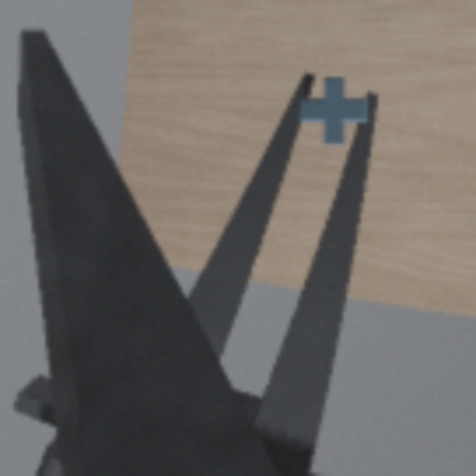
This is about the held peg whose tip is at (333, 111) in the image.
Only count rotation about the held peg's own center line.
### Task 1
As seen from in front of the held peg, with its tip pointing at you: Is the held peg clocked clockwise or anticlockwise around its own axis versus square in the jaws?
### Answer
Anticlockwise
